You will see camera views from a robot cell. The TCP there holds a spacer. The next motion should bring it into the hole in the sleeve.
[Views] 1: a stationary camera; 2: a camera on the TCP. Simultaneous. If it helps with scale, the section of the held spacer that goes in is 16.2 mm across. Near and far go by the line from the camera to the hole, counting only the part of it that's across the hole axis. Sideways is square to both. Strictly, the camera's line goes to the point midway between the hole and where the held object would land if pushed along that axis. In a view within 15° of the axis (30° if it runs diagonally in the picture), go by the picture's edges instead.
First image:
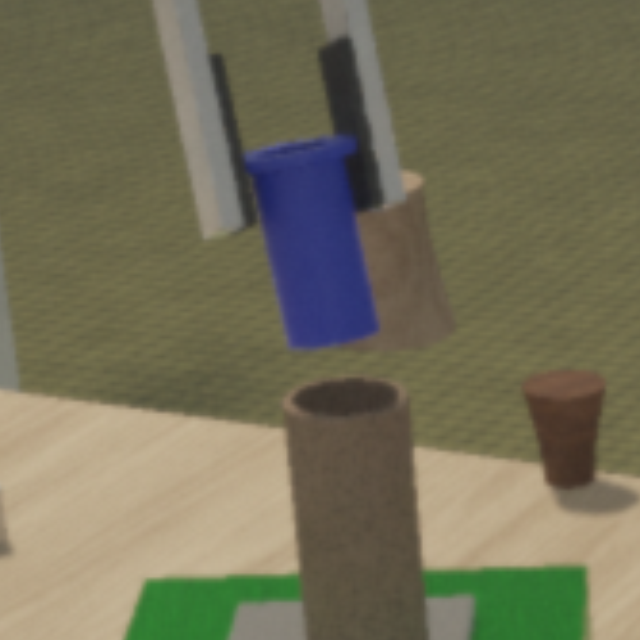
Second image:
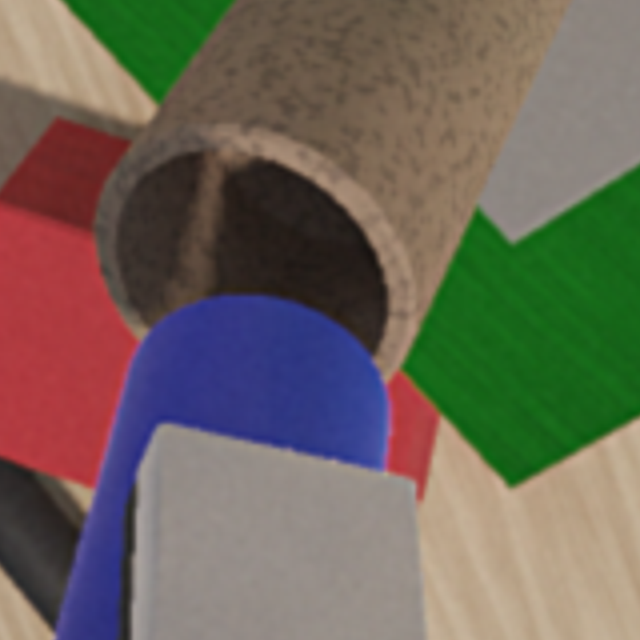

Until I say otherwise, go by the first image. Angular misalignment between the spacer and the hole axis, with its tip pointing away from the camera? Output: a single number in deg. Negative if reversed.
-10

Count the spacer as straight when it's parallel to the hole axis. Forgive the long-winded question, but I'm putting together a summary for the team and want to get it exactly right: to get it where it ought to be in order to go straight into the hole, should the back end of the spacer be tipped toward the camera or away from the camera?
Toward

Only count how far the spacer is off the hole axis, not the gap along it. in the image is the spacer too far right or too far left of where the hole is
too far left

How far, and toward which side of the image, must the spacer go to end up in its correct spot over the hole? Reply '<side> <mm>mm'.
right 1.0mm

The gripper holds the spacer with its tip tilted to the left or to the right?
The tip is tilted to the right.

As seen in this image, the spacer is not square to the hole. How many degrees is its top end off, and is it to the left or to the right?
7 degrees, to the left

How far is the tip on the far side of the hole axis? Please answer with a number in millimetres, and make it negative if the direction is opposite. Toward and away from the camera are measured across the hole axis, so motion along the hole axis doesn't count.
4.2

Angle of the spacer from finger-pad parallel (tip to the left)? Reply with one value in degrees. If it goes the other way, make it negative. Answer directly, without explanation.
-4
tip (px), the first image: (334,338)
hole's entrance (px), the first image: (345,396)
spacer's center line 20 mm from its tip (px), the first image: (309,224)
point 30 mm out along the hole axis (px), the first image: (330,230)
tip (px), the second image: (256,405)
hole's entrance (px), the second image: (249,276)
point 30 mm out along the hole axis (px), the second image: (54,607)
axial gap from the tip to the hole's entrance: 9.4 mm
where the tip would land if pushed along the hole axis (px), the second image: (307,312)
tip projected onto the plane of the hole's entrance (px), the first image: (339,389)
